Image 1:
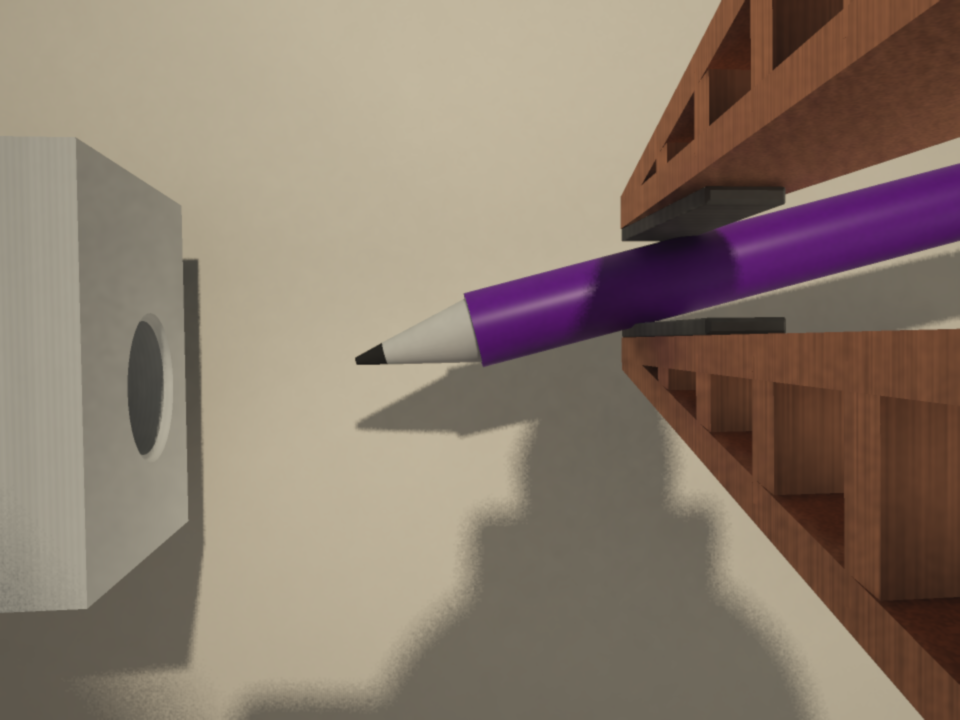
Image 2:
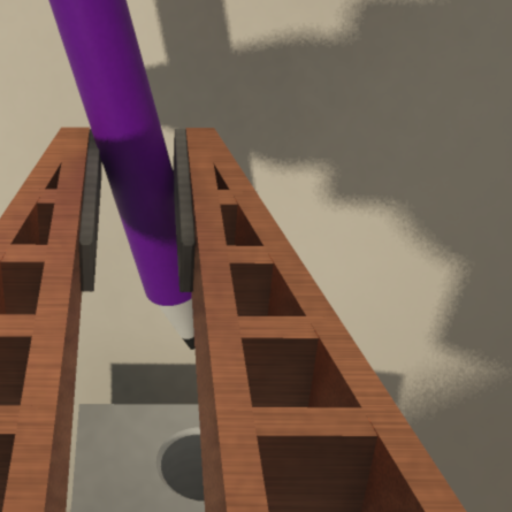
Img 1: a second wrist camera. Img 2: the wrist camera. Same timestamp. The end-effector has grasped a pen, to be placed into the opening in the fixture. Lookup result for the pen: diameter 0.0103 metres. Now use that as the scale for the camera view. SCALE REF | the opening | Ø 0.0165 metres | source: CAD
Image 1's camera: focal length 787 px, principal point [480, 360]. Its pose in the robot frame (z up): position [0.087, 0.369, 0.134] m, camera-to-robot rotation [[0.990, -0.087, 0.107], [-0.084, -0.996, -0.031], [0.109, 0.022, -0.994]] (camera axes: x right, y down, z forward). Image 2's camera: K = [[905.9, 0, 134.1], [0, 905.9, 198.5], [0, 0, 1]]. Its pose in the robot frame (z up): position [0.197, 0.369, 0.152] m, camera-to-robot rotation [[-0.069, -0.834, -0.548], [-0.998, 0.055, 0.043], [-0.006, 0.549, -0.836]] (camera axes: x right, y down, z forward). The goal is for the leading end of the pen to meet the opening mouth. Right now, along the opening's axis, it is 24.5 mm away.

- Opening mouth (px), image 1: [152, 387]
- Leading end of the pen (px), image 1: [355, 361]
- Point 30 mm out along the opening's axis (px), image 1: [397, 383]
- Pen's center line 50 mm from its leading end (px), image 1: [713, 267]
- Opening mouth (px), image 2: [203, 463]
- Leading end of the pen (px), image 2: [192, 347]
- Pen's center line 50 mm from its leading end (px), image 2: [125, 126]
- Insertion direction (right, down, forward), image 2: [0.00, 0.84, 0.55]
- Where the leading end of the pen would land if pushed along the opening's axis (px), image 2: [187, 439]
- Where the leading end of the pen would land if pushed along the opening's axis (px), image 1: [165, 364]

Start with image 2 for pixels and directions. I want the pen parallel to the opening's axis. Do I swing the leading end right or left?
Left

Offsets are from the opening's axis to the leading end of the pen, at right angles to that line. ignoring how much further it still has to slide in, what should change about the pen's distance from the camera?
make it closer

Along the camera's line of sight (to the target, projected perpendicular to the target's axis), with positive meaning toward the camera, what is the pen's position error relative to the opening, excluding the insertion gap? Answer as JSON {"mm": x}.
{"mm": -5.7}

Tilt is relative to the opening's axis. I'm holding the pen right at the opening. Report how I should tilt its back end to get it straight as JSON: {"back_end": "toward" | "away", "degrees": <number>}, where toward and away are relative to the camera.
{"back_end": "away", "degrees": 6}

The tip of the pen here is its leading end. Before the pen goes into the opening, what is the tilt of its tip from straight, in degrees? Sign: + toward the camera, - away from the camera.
-6°

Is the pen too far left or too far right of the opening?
left

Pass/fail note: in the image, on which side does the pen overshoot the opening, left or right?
Left
